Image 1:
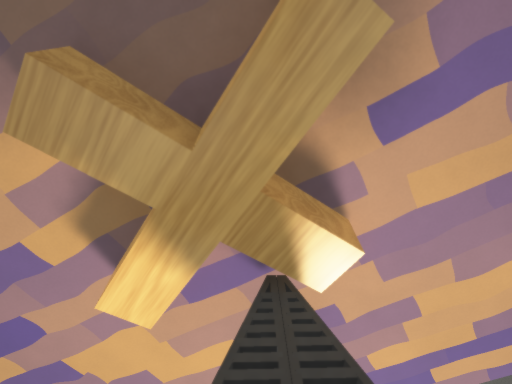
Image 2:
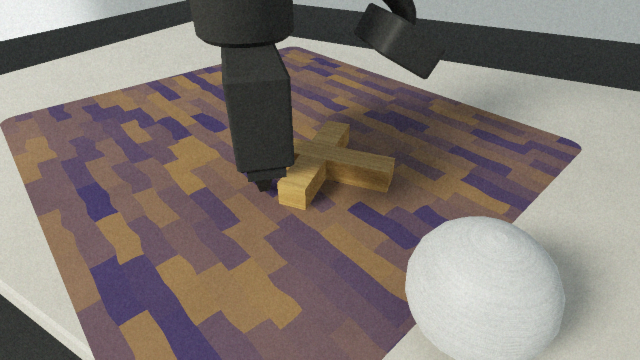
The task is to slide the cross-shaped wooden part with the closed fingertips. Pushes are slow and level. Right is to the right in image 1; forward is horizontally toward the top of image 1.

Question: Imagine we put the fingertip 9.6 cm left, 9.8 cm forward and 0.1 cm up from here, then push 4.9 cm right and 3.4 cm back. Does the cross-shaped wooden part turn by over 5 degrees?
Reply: No.
